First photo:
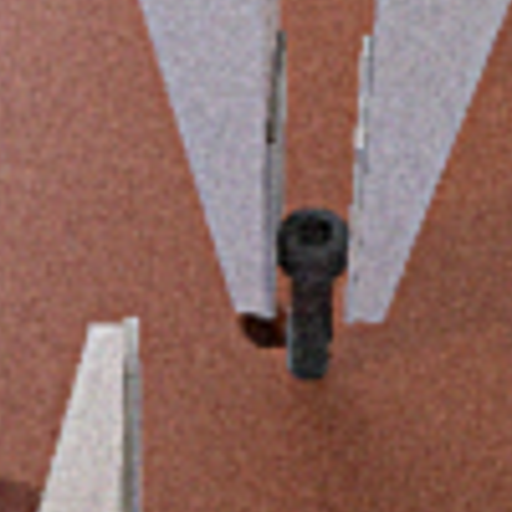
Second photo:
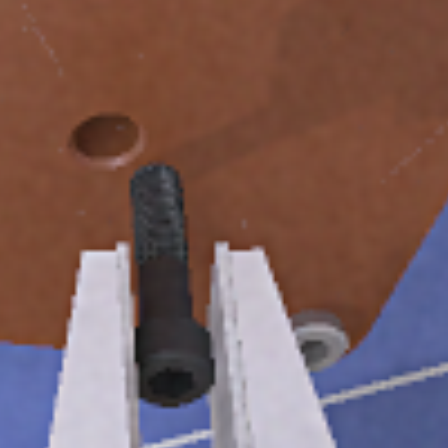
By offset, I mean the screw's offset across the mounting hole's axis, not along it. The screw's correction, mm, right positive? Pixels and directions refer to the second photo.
-3.1 mm
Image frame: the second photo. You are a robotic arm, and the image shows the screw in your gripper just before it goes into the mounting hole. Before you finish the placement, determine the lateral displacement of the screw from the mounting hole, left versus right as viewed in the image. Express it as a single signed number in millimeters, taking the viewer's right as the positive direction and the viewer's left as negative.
+3.1 mm
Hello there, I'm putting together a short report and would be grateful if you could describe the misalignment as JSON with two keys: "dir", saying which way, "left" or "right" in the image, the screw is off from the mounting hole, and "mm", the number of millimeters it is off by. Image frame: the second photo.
{"dir": "right", "mm": 3.1}
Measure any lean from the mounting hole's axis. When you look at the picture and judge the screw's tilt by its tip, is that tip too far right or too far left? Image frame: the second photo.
The tip is too far right.
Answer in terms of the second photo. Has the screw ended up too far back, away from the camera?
Yes
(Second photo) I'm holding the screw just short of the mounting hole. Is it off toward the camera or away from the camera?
It's off away from the camera.
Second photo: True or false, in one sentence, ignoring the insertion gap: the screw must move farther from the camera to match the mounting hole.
False, it must not move farther from the camera.
